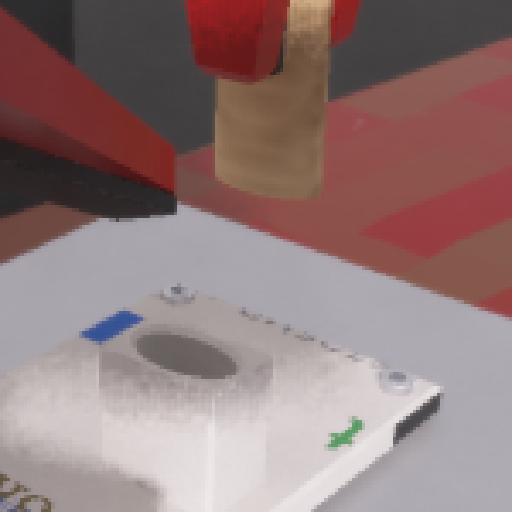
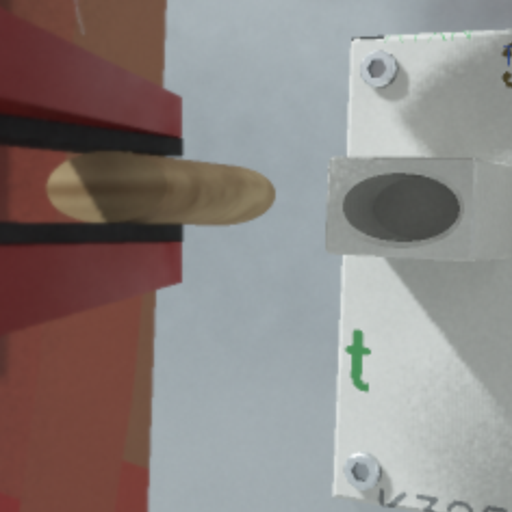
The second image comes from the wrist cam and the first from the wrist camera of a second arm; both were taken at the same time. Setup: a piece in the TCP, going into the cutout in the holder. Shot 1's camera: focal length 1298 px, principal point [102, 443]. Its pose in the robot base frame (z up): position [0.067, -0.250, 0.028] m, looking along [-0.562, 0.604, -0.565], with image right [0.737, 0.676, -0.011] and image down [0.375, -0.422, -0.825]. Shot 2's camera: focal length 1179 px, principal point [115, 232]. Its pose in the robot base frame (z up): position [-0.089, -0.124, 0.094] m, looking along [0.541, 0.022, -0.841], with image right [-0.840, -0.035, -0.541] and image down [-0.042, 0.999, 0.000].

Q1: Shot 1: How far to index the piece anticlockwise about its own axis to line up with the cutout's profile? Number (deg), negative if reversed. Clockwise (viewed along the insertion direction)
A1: -2
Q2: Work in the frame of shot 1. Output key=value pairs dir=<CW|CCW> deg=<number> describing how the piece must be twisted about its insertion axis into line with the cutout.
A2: dir=CW deg=2
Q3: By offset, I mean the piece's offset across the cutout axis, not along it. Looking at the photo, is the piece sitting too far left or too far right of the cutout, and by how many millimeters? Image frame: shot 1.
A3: Too far right, 9.7 mm
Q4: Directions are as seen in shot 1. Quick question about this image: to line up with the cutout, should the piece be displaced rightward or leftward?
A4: It should be displaced leftward.
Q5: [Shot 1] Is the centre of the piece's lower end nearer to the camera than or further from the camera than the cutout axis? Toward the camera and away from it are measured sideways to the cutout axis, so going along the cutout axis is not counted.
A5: nearer
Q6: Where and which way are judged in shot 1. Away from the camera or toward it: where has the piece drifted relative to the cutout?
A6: Toward it
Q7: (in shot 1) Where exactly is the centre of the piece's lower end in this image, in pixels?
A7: [267, 182]
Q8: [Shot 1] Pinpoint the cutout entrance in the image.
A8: [185, 350]
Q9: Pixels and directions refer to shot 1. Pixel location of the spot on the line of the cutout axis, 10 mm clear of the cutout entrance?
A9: [187, 287]
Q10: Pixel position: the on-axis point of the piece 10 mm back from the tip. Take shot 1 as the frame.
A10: [270, 103]
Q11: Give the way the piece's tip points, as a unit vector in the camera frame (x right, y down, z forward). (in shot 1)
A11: [0.04, 0.83, 0.55]
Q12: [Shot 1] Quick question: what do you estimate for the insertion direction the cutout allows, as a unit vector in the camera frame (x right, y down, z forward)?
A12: [0.01, 0.83, 0.56]
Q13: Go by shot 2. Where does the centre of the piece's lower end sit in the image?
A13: [220, 195]
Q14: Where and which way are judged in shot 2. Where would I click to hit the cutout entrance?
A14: [397, 207]
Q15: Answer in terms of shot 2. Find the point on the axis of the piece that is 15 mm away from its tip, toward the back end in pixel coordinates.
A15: [162, 191]
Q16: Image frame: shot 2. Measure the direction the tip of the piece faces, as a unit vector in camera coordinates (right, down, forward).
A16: [0.51, 0.01, 0.86]
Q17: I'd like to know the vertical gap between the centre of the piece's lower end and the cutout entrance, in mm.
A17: 29.0
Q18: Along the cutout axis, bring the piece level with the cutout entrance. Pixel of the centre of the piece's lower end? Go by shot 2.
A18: [313, 200]
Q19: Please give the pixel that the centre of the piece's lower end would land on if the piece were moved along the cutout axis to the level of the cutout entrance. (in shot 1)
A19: [254, 383]
